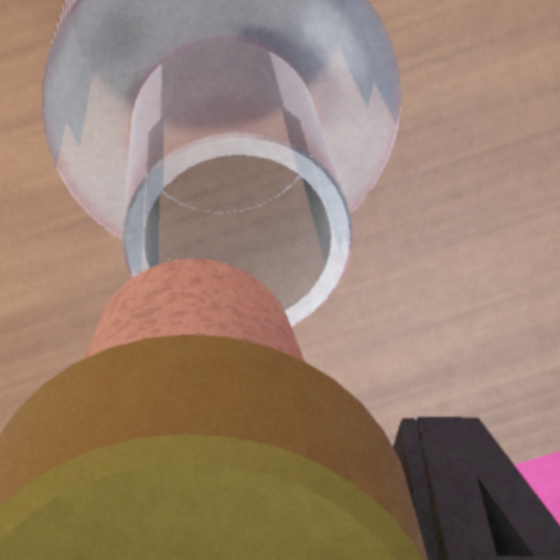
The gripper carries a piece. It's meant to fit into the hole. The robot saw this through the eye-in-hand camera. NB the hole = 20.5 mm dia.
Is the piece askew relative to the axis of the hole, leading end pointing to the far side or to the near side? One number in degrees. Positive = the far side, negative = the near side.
2
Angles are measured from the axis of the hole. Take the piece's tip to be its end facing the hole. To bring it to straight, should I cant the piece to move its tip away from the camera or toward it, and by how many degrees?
Tip toward the camera, 2°
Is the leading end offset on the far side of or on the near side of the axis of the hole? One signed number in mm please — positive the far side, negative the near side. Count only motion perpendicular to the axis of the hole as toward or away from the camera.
-7
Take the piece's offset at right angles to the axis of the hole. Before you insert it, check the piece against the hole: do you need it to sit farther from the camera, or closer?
Farther
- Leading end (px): (194, 349)
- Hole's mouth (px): (237, 240)
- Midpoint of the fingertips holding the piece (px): (189, 457)
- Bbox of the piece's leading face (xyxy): [95, 258, 293, 435]
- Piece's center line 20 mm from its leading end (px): (193, 516)
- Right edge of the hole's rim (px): (331, 233)
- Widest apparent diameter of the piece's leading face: 198 px
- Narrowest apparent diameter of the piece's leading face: 175 px
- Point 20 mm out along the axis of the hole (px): (250, 344)
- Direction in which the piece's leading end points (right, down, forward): [0.03, -0.26, 0.97]
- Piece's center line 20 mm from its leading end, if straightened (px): (201, 525)
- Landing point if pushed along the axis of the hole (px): (187, 185)
